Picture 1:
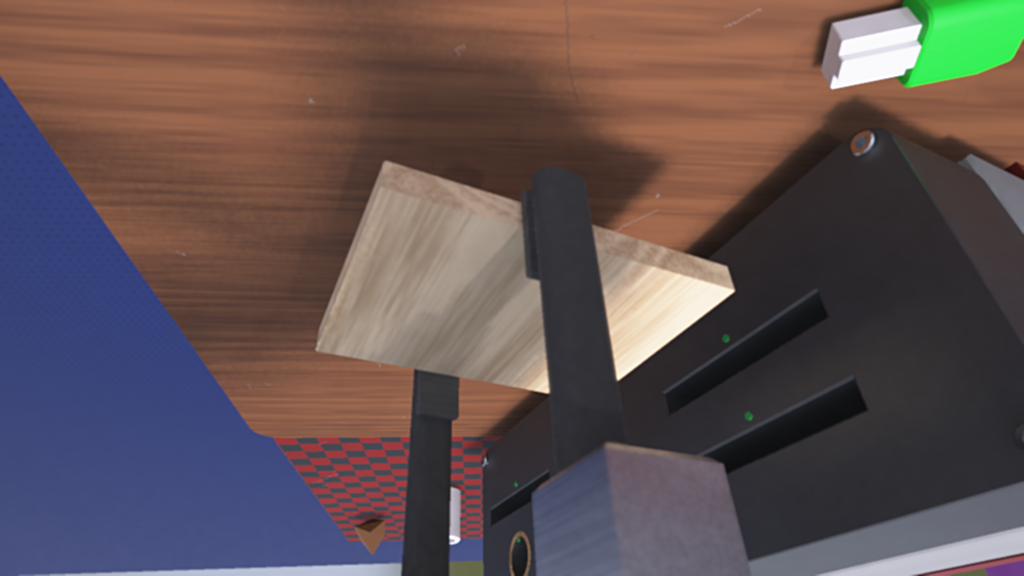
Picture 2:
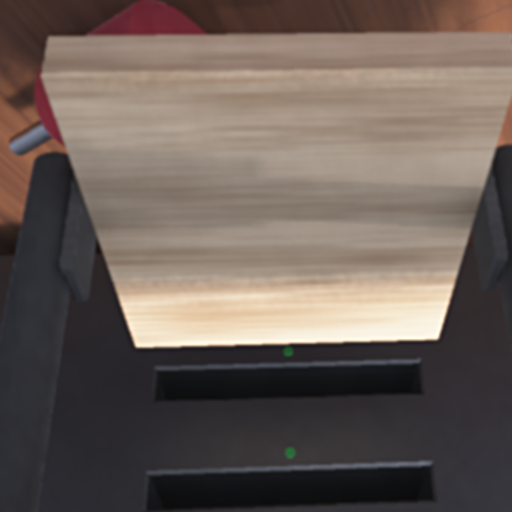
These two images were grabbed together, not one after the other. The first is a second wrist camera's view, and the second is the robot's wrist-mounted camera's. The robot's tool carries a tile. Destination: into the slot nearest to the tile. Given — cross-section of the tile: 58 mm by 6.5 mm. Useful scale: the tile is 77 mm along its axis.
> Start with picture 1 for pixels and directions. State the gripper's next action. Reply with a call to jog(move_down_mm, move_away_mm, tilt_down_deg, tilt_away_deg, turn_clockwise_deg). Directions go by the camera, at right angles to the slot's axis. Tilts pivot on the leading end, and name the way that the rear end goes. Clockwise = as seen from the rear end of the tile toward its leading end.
jog(-0.2, 0.1, 0, 0, 0)
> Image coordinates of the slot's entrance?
(732, 360)
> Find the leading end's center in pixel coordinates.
(651, 342)
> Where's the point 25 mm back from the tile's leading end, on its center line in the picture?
(564, 322)
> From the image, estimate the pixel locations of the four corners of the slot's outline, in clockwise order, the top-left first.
(663, 393), (815, 291), (826, 316), (667, 415)
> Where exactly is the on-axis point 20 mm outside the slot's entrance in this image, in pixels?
(673, 346)
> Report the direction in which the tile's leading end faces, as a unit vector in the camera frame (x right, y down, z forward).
[0.90, 0.23, 0.37]
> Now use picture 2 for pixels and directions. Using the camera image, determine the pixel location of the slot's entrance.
(288, 380)
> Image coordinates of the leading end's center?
(287, 327)
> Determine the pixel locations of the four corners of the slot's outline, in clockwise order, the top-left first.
(156, 369), (419, 361), (422, 392), (154, 400)
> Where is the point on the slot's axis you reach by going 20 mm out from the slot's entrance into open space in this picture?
(288, 341)
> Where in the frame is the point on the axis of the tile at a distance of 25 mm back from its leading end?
(286, 263)
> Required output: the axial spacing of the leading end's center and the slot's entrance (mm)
27.0 mm
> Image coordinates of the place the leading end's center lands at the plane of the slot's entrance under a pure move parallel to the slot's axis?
(288, 381)
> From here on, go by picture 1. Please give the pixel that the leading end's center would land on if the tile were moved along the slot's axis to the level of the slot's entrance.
(733, 361)
